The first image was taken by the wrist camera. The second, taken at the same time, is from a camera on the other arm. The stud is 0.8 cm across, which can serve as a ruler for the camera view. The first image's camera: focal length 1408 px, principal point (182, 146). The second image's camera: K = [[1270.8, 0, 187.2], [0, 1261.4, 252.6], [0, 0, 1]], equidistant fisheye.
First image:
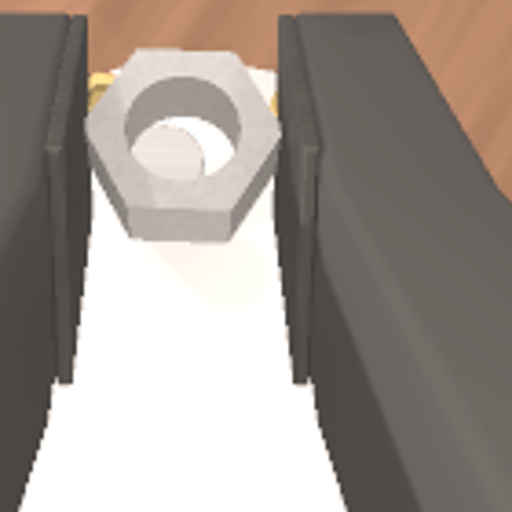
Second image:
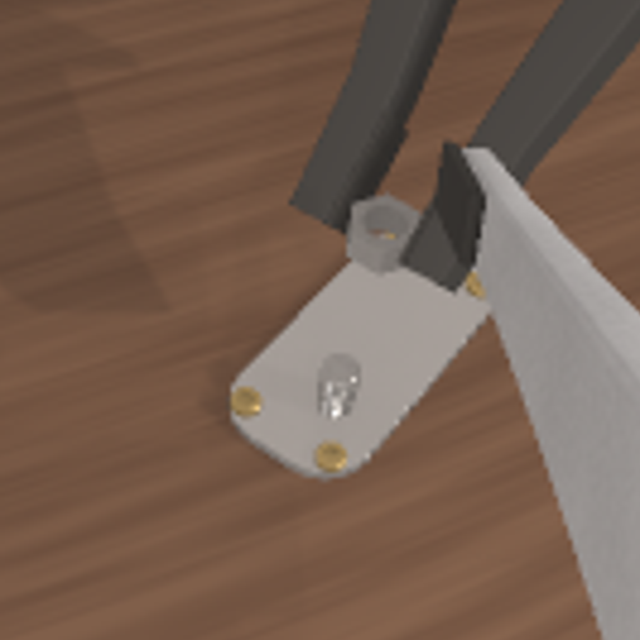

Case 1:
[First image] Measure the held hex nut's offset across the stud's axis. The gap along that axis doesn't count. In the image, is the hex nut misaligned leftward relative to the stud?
No
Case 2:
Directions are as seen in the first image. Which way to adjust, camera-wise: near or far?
Far.
